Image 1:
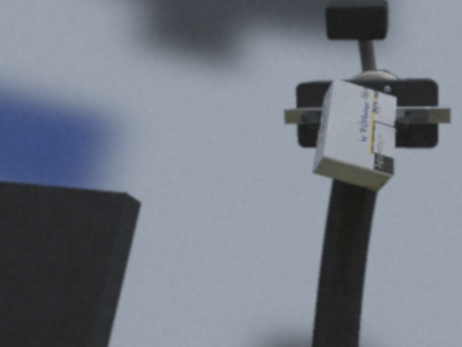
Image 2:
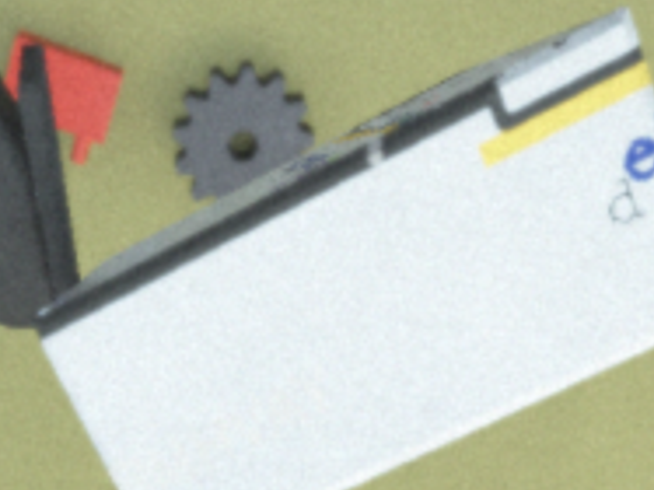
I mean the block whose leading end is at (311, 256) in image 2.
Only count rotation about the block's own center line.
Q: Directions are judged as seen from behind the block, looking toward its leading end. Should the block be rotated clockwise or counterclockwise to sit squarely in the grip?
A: clockwise
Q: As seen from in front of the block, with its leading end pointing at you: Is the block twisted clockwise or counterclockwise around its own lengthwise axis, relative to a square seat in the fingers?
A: clockwise
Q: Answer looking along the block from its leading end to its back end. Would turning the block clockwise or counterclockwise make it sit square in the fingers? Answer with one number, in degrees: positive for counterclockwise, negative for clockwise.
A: +26.7
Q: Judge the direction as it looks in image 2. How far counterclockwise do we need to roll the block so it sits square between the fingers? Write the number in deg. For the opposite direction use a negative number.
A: -26.7
